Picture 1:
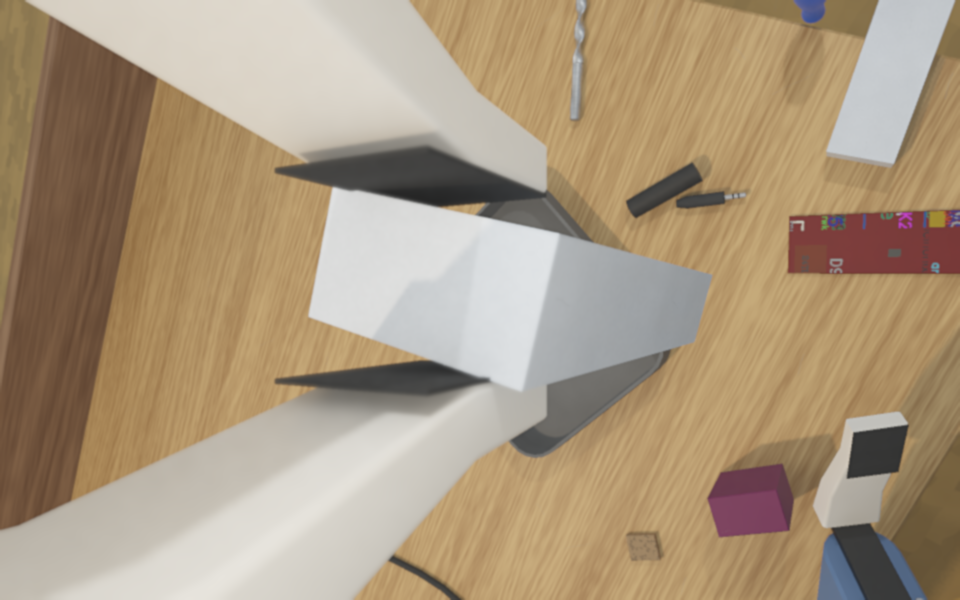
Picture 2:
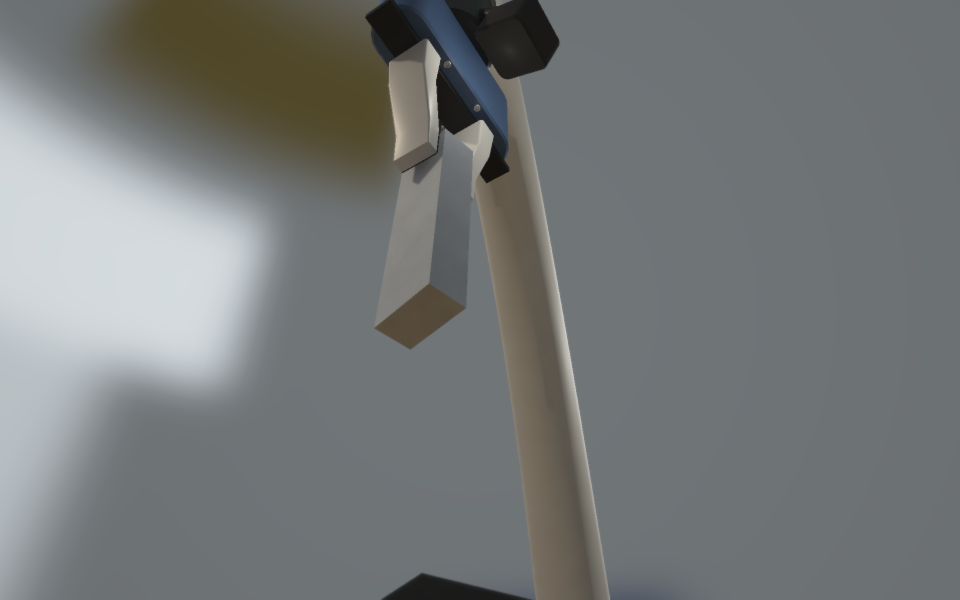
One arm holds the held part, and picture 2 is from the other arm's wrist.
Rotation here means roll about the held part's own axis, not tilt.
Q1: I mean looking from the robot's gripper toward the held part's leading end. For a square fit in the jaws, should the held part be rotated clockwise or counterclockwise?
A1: Counterclockwise
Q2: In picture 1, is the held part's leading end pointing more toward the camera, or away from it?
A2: Away
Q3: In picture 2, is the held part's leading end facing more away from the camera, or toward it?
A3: Toward
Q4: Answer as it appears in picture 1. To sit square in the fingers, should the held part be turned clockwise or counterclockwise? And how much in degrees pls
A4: Counterclockwise, 14°
